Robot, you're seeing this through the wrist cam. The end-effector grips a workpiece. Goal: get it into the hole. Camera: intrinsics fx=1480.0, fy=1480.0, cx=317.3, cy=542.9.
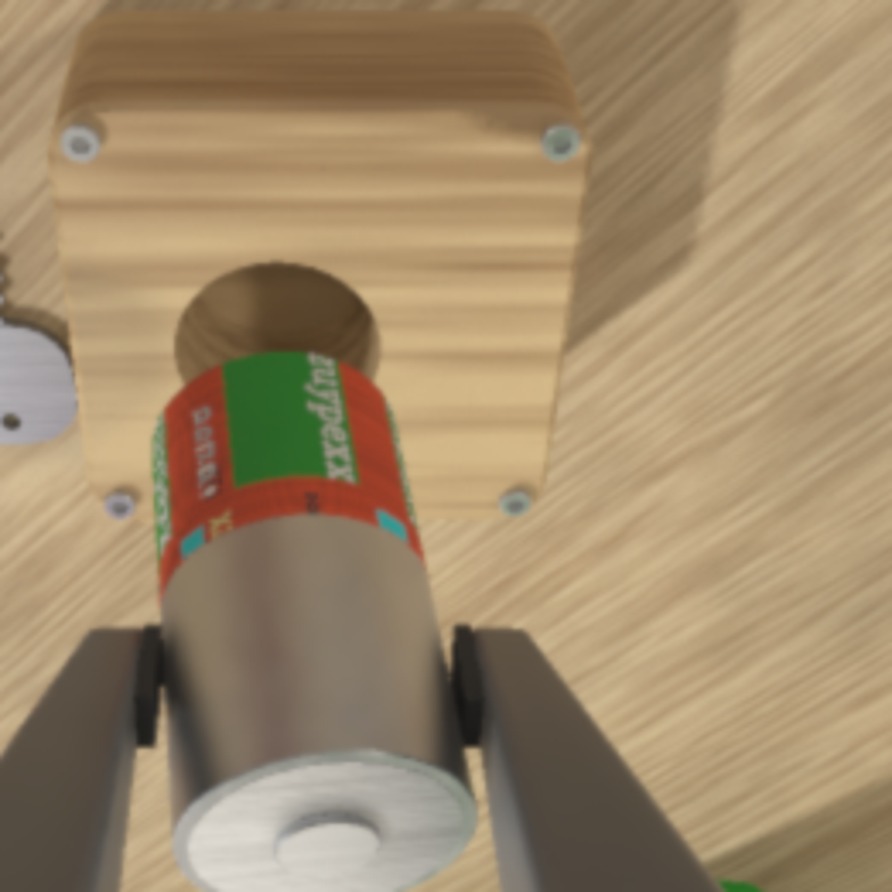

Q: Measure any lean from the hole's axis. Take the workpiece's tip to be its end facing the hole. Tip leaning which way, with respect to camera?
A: Toward the camera.
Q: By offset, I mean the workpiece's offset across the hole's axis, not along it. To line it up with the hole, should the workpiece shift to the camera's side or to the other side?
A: the other side
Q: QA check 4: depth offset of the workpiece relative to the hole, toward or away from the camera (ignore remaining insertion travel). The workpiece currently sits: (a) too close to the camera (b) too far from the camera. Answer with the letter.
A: a
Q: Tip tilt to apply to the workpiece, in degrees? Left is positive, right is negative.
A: -6°
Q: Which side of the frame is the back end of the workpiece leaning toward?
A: Right
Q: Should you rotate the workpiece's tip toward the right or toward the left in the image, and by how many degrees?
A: Toward the right, 6°
